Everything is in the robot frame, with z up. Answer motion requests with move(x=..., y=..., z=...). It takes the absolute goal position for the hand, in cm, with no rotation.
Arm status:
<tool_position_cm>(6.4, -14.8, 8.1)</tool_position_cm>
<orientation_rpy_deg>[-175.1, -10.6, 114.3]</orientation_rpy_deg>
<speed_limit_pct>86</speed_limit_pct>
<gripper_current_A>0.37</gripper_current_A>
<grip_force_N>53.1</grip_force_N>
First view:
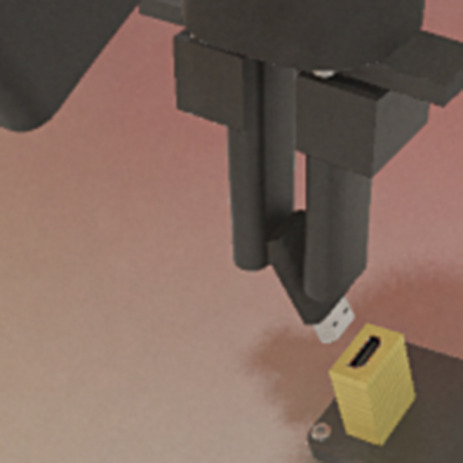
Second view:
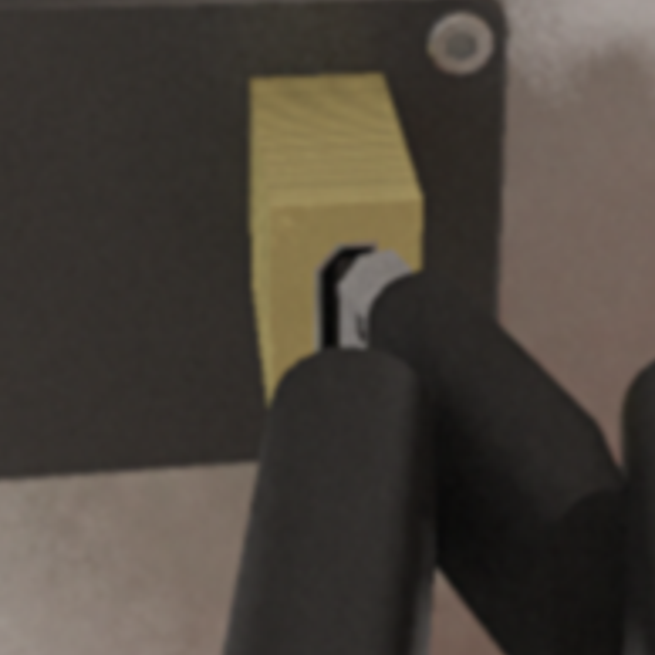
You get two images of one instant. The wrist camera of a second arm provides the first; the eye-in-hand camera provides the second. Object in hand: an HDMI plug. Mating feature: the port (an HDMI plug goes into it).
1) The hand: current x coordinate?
6.4
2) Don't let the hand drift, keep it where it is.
move(x=6.4, y=-14.8, z=8.1)
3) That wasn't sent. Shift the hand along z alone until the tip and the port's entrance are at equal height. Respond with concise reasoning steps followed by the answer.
Now at (6.4, -14.8, 8.1)
Move by (0.0, 0.0, -1.9)
x: 6.4 + 0.0 = 6.4
y: -14.8 + 0.0 = -14.8
z: 8.1 - 1.9 = 6.2
Final answer: move(x=6.4, y=-14.8, z=6.2)
